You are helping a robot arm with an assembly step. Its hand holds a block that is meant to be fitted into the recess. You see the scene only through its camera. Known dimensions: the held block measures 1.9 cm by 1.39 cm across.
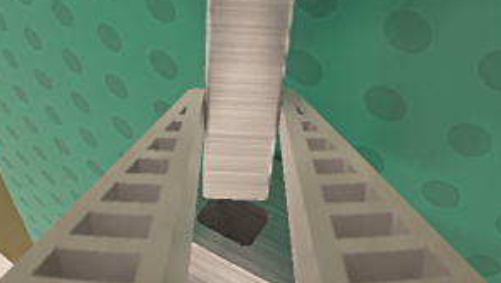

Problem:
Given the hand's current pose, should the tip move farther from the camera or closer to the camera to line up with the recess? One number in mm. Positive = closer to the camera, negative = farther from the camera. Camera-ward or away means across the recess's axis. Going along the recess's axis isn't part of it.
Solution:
-2
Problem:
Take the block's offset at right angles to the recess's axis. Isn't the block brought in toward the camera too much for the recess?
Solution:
Yes
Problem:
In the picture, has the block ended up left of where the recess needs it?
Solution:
No
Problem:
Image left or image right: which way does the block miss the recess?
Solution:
Image right
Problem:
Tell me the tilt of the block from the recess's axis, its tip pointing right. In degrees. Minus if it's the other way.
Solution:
-3
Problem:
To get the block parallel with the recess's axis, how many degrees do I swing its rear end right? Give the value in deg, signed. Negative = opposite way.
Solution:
-3
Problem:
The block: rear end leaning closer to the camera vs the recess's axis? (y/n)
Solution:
no
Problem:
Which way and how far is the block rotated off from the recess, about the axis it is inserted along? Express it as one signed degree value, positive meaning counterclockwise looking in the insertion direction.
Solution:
+31°
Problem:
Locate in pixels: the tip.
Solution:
(235,181)
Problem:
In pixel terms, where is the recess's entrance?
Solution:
(233,217)
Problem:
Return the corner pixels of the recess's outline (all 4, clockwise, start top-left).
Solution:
(219,187), (273,213), (248,249), (193,220)
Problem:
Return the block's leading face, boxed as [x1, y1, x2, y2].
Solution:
[202, 162, 268, 200]
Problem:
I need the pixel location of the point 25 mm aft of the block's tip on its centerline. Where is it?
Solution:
(240,121)
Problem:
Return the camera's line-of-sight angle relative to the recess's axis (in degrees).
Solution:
33
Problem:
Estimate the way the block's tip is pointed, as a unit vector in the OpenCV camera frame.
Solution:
[-0.06, 0.82, 0.57]
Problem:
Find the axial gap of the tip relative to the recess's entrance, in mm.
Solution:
23
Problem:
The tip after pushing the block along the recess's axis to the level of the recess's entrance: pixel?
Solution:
(236,222)
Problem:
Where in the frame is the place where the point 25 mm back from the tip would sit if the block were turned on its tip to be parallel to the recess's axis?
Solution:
(235,124)
